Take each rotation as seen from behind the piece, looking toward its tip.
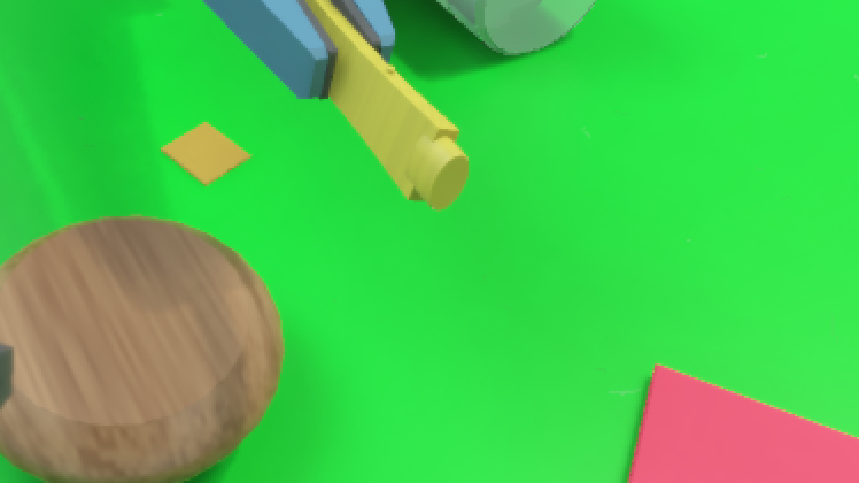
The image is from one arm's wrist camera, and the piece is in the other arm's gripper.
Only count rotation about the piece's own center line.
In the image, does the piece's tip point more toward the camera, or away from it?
toward
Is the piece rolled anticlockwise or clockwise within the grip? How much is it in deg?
anticlockwise, 19°
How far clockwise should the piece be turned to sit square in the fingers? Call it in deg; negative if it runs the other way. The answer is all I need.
19
